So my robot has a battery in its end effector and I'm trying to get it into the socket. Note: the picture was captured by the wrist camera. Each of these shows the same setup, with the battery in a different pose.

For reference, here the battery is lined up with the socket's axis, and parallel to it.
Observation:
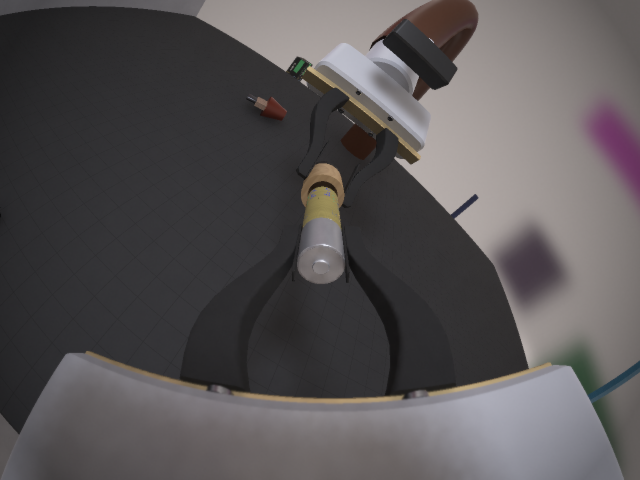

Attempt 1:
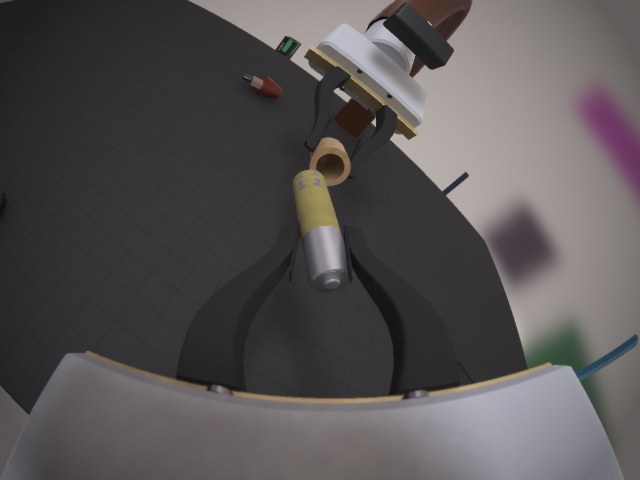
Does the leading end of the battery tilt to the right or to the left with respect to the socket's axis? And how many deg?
left, 7.2 degrees
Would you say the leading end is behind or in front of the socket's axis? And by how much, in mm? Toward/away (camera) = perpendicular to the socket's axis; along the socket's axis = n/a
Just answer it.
in front, 1 mm

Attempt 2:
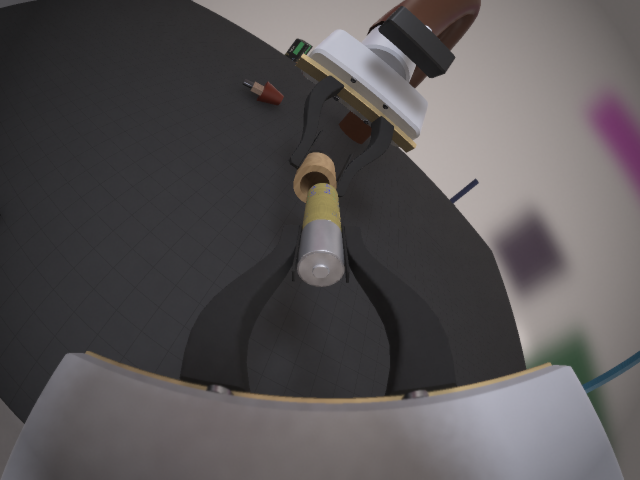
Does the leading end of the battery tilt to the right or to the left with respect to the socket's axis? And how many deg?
0.0 degrees
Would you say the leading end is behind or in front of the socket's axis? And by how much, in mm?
behind, 2 mm

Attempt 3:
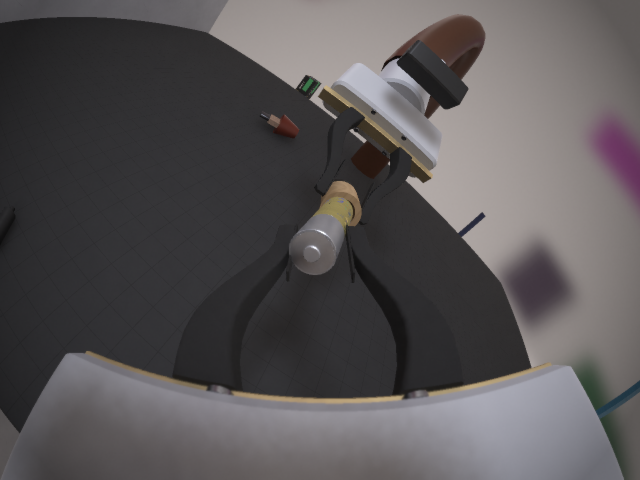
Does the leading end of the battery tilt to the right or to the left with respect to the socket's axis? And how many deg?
right, 8.9 degrees
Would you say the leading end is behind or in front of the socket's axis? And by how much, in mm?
in front, 4 mm
